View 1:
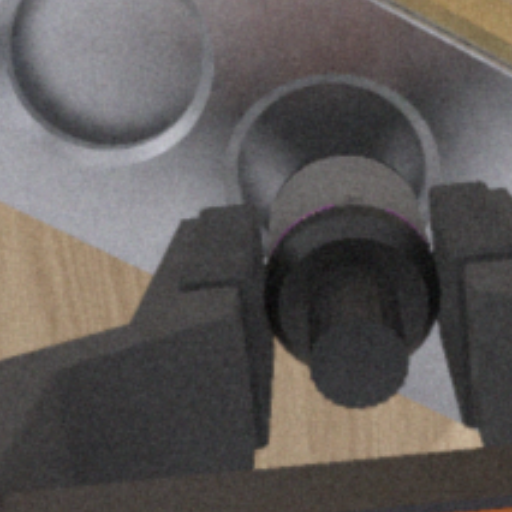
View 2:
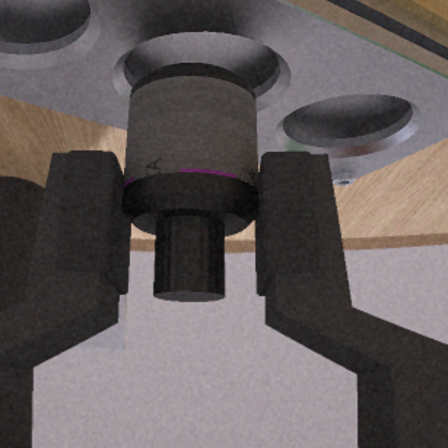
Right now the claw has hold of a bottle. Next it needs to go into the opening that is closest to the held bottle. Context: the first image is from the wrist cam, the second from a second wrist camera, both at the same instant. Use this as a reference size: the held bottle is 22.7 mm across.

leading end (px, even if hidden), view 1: (344, 216)
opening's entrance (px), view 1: (331, 179)
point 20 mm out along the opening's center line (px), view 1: (334, 237)
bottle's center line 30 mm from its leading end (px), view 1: (355, 326)
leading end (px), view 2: (193, 89)
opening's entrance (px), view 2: (201, 82)
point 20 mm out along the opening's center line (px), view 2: (201, 180)
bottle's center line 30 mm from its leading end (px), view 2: (189, 250)
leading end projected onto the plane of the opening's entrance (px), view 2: (193, 70)
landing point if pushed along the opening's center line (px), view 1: (343, 205)
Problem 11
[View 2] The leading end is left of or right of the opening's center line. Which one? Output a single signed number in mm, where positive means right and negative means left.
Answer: -1.6
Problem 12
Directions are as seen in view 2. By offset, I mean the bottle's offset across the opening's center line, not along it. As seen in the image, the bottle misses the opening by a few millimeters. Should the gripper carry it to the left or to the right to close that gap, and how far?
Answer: To the right, 1.6 mm
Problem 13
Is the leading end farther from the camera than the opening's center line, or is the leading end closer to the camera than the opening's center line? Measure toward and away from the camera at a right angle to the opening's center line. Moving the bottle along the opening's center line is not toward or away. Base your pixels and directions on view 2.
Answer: closer
